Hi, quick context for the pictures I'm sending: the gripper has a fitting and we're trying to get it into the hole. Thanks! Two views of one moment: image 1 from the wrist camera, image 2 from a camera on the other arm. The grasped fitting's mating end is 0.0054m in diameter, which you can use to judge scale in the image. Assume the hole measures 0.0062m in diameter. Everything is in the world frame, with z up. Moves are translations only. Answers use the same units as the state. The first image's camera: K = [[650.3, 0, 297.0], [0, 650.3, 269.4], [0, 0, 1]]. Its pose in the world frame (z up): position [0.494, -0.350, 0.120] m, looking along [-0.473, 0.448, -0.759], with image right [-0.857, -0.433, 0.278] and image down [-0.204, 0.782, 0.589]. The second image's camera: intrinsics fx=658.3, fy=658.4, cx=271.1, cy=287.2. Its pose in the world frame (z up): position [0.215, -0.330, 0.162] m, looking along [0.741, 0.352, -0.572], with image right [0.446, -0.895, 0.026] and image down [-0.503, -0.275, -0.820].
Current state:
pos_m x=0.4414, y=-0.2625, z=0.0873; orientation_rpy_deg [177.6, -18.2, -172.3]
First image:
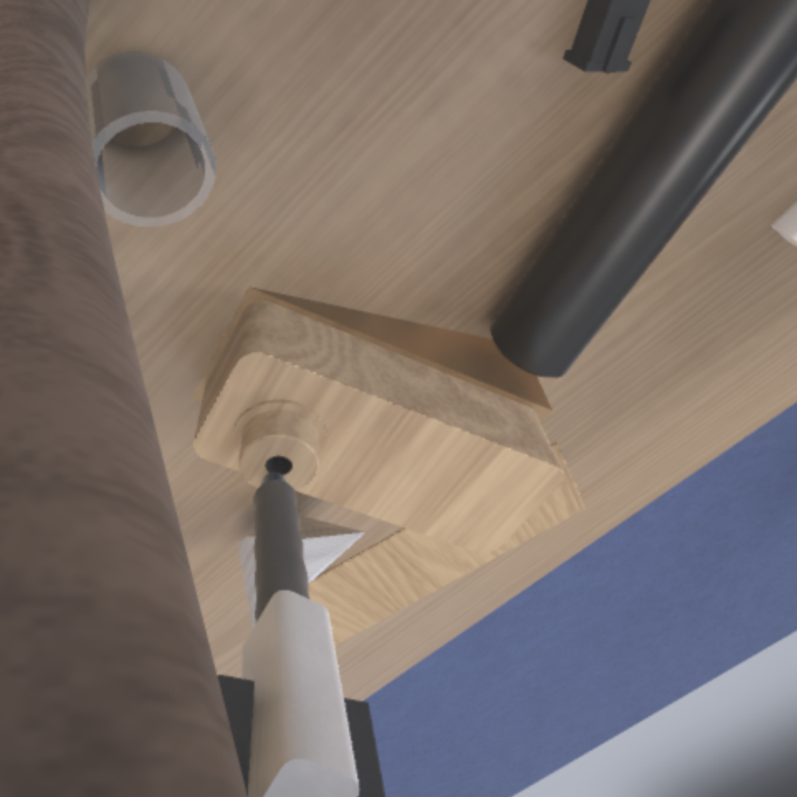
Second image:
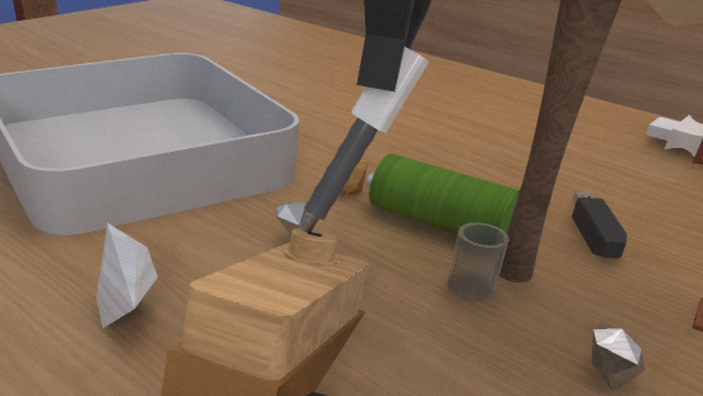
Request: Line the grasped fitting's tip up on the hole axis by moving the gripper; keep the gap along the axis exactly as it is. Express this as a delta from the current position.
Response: x=0.0007, y=-0.0042, z=-0.0002
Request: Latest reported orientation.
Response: [177.6, -18.2, -172.3]
